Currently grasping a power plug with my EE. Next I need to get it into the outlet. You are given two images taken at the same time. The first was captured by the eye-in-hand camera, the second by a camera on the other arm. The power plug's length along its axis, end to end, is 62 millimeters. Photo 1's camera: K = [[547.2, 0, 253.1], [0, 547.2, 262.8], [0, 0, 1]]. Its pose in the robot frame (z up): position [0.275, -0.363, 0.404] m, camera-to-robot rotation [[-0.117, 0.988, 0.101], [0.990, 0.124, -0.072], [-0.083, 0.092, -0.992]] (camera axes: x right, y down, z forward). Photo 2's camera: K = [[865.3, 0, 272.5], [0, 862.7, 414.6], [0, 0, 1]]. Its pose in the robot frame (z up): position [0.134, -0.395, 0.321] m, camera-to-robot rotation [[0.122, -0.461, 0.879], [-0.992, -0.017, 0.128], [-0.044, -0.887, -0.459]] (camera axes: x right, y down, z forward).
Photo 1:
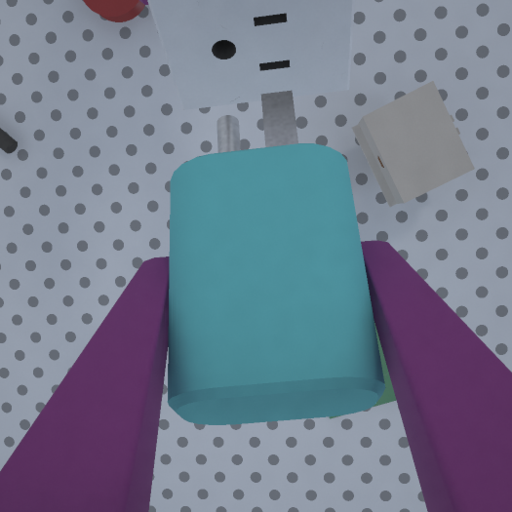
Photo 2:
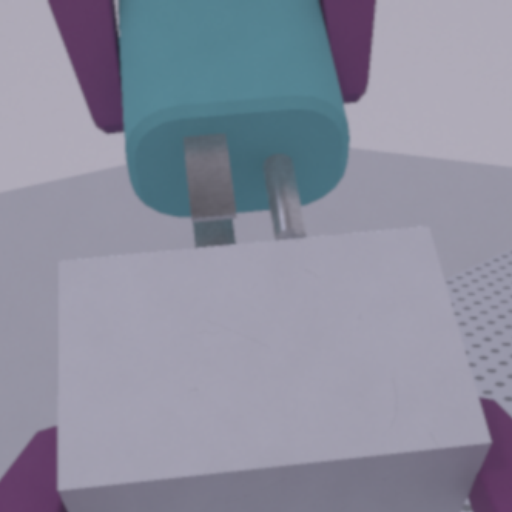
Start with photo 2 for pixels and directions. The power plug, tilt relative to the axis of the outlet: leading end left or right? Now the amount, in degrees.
0 degrees

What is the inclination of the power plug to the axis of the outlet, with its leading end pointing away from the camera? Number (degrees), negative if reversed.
0

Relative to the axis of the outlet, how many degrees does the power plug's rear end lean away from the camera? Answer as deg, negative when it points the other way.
0

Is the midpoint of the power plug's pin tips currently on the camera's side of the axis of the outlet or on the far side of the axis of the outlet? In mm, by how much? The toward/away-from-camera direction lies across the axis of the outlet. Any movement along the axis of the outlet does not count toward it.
3 mm to the far side

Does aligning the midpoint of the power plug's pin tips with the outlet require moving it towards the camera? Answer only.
Yes
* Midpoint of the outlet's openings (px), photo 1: (249, 46)
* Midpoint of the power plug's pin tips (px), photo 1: (254, 117)
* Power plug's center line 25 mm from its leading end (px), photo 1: (262, 216)
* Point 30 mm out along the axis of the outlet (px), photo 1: (258, 153)
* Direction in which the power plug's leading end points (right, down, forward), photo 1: [-0.06, -0.89, 0.46]
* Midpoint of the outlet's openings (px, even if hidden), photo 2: (263, 331)
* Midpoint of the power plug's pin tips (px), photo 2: (251, 245)
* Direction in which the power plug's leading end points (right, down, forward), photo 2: [0.12, 0.85, -0.51]
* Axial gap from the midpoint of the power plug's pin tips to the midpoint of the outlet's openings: 18 mm
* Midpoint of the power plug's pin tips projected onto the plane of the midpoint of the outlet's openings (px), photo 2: (266, 345)
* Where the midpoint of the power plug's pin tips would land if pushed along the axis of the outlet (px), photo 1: (250, 57)
